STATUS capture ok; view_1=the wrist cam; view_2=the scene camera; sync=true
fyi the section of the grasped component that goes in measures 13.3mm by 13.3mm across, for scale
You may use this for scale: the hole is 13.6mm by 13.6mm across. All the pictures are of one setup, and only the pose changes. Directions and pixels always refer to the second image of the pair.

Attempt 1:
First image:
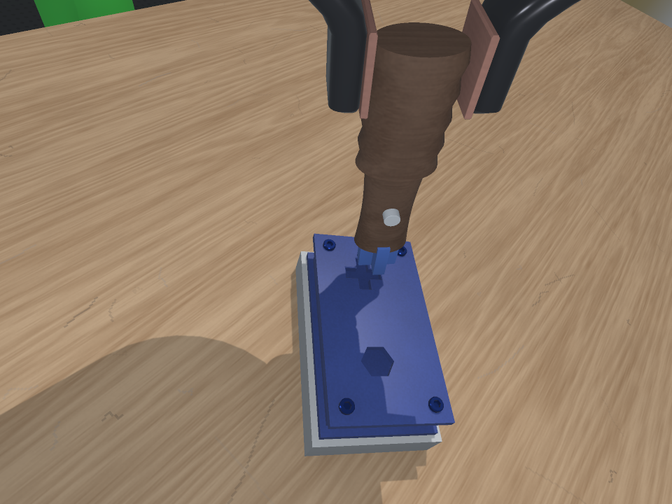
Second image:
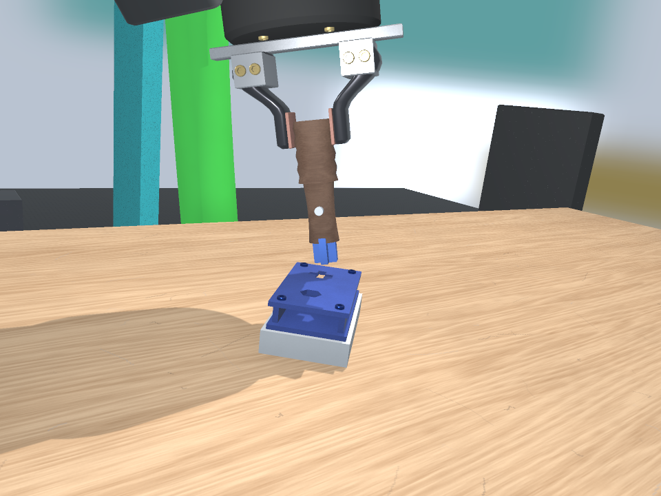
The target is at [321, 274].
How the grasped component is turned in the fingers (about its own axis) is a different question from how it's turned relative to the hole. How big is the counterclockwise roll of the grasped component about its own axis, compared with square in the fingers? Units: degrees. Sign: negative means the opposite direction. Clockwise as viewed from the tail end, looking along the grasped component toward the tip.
1
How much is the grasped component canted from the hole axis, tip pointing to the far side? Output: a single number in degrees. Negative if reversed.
-2
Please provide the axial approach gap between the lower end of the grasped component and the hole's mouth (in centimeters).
0.8

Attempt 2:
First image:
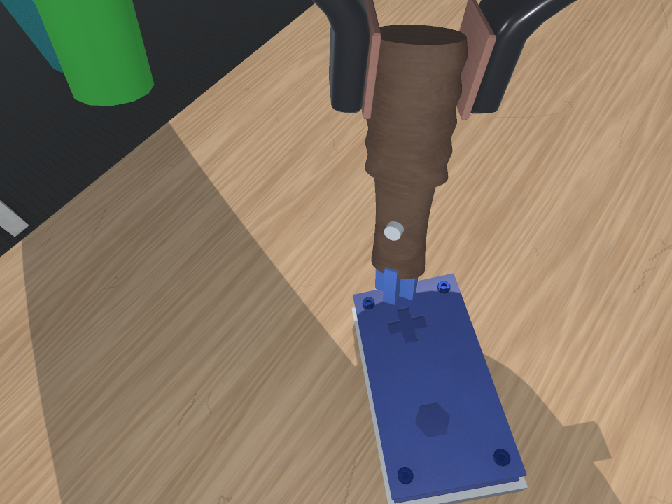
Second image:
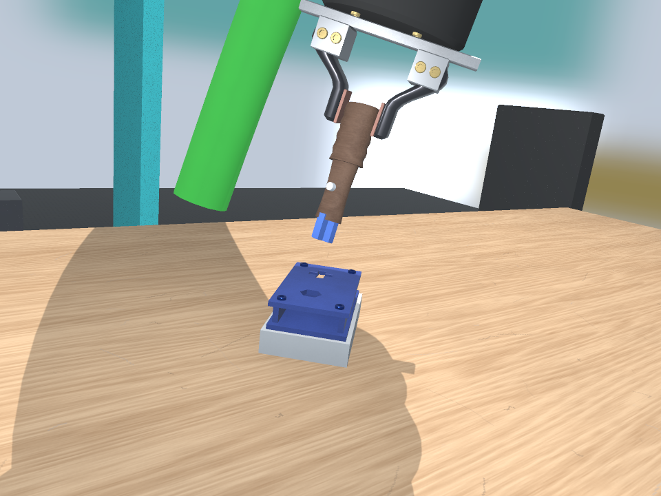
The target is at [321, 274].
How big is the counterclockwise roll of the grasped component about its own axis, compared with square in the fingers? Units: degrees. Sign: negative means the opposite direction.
-29
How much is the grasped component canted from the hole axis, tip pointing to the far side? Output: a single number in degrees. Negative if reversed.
-11
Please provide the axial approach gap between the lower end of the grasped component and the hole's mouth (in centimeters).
1.9

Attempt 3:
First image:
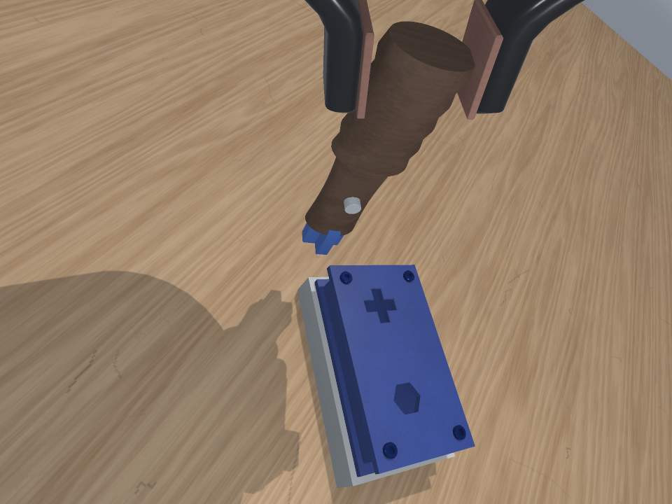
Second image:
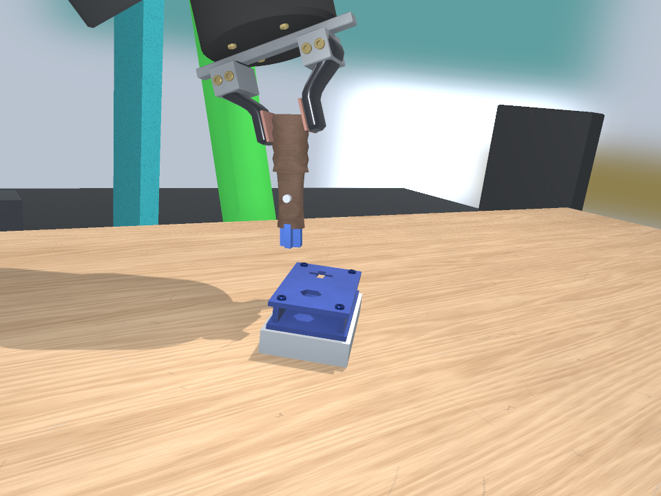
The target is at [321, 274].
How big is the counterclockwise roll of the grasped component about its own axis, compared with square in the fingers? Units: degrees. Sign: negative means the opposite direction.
3
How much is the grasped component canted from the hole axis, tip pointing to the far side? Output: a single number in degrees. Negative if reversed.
-1
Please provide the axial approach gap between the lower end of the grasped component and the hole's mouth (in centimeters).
0.8

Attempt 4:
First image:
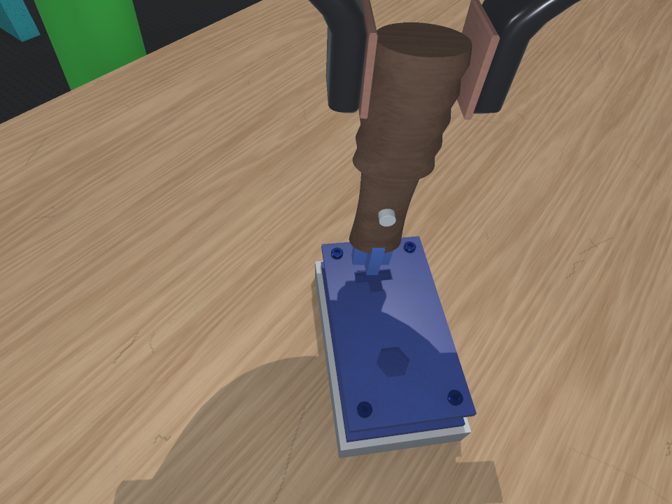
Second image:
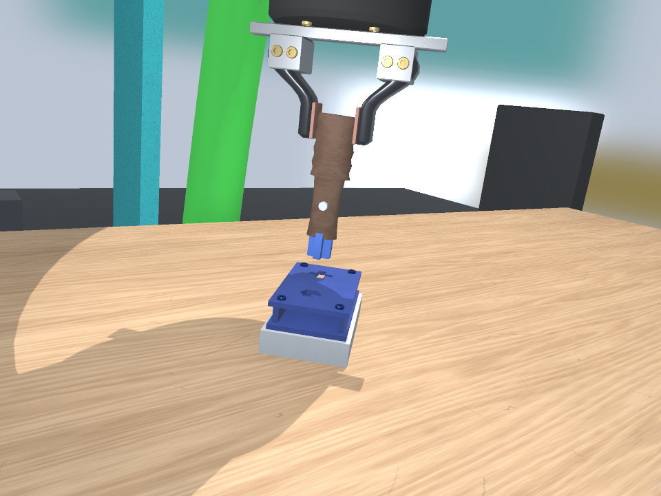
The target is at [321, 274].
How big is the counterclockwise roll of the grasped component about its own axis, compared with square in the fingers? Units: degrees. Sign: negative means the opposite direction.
0
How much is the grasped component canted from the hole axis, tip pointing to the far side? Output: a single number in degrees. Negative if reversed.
0
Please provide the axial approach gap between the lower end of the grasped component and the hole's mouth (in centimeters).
1.0
